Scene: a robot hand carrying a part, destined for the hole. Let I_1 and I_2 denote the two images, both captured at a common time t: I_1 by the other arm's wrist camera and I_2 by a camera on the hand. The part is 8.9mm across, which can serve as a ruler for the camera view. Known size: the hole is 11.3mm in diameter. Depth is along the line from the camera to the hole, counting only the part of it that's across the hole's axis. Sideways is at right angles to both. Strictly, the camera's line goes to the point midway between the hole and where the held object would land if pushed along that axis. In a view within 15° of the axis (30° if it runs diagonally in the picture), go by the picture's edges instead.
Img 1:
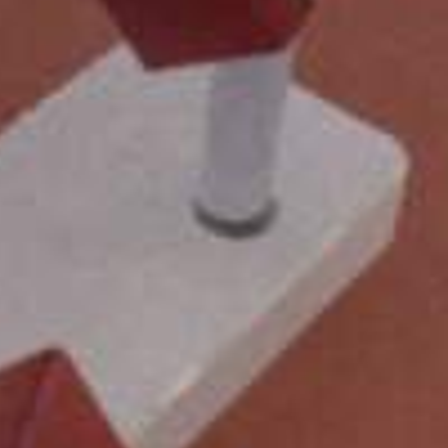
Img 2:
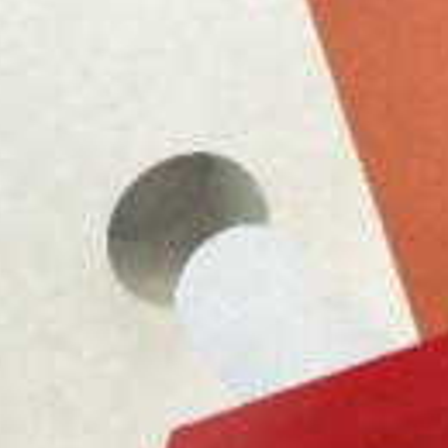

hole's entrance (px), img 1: (235, 207)
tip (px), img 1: (232, 195)
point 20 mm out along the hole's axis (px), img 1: (249, 89)
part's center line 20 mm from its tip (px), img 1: (250, 73)
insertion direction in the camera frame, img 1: [-0.06, 0.57, 0.82]
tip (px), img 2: (242, 289)
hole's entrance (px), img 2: (189, 231)
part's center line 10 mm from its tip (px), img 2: (302, 357)
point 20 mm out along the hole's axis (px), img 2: (299, 369)
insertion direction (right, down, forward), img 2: [-0.43, -0.29, 0.85]
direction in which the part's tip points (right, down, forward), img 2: [-0.45, -0.28, 0.85]
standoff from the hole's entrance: 5 mm
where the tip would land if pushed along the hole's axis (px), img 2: (217, 258)
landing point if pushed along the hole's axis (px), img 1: (228, 223)
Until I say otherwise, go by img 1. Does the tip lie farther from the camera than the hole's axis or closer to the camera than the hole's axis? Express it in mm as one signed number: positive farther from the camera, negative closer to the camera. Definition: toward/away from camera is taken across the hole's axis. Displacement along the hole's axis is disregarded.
-3
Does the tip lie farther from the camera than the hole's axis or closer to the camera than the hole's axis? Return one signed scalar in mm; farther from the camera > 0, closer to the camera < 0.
-3
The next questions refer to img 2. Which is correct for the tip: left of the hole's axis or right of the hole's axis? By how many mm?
0 mm
